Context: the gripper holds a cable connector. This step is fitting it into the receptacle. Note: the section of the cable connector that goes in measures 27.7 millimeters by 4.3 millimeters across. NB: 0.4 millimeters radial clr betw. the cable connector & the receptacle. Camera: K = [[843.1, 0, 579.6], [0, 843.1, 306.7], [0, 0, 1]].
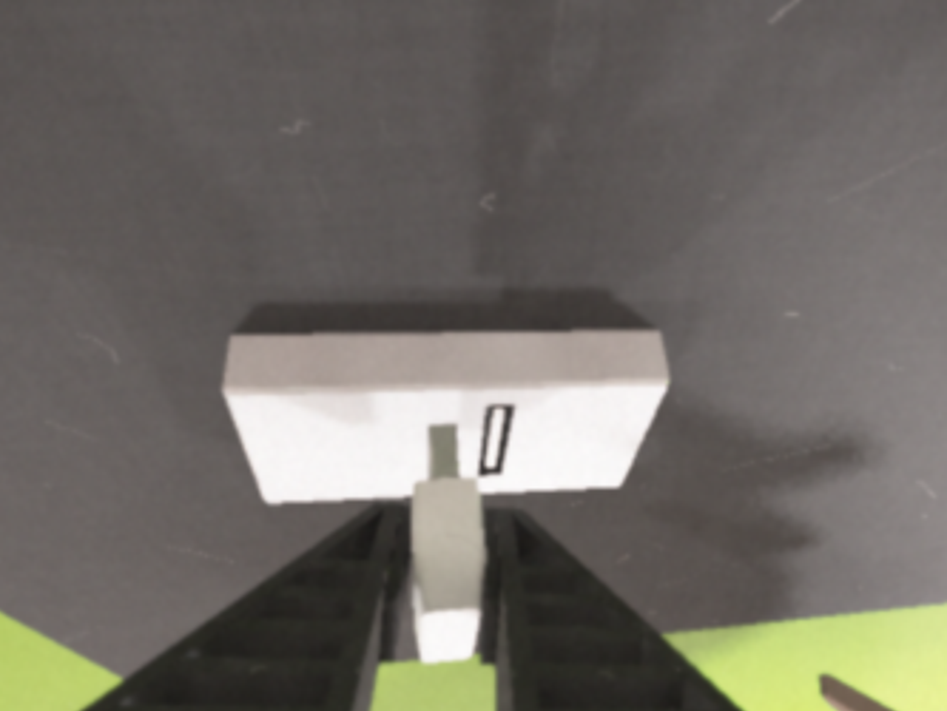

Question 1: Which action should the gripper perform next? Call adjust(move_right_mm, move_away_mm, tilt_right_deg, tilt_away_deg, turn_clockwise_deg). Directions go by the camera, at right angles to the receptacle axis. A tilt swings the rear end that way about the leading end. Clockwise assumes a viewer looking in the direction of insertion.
adjust(9.0, 11.8, -1, 0, 0)
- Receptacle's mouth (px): (494, 443)
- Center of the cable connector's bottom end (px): (440, 463)
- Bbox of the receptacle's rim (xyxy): [476, 403, 516, 477]
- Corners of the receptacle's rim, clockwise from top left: (485, 404), (516, 403), (502, 476), (476, 477)
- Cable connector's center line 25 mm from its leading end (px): (448, 628)
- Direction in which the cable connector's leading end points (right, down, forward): [-0.14, -0.82, 0.56]
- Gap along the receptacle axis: 8.5 mm
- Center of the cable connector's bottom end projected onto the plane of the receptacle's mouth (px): (439, 415)
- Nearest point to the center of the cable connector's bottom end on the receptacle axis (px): (497, 489)
